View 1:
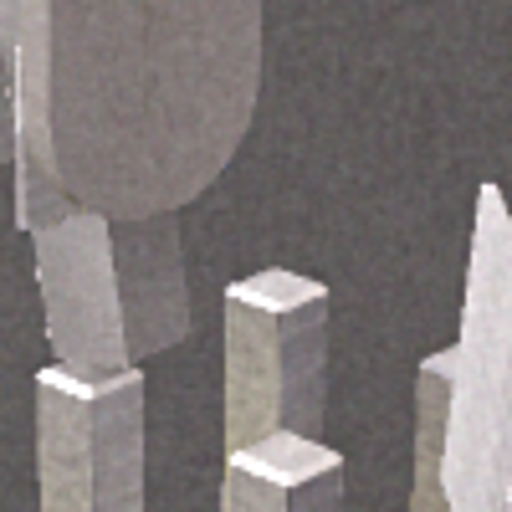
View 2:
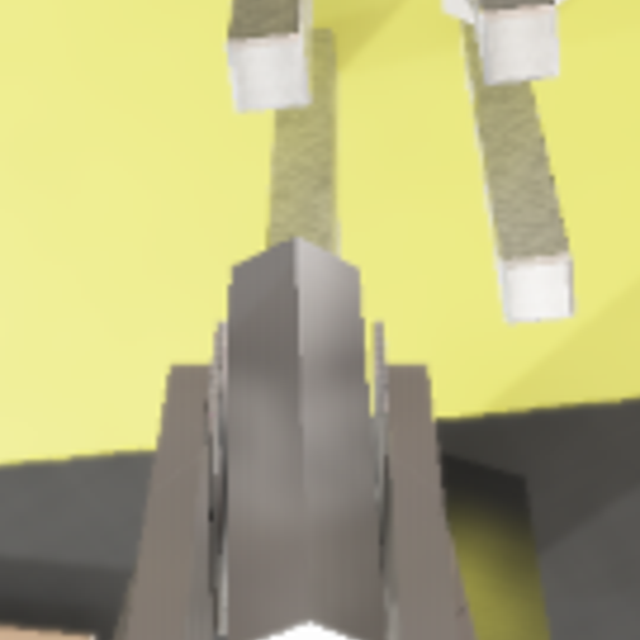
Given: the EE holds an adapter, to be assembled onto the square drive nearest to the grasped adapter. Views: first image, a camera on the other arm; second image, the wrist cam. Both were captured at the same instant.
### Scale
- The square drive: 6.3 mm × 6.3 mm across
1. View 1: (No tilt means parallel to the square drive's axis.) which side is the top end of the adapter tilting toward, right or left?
left
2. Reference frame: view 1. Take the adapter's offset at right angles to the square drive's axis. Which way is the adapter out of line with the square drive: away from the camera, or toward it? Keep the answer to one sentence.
It is out of line away from the camera.
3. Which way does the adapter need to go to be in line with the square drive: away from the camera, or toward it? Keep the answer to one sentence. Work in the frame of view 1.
It needs to go toward the camera.
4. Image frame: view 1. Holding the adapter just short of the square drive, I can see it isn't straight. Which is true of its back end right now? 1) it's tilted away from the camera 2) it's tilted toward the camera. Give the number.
2
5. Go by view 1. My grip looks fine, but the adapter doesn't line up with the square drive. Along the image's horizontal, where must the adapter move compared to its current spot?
To the left of it.
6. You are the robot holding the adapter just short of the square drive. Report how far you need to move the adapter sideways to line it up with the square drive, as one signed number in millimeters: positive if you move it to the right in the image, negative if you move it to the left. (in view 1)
-2.3 mm
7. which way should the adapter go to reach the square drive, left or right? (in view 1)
left
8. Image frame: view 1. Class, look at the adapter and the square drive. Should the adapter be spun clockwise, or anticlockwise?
anticlockwise
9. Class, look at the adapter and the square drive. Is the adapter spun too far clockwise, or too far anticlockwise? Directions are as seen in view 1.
clockwise
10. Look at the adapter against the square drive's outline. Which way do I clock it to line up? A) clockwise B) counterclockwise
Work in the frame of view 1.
B
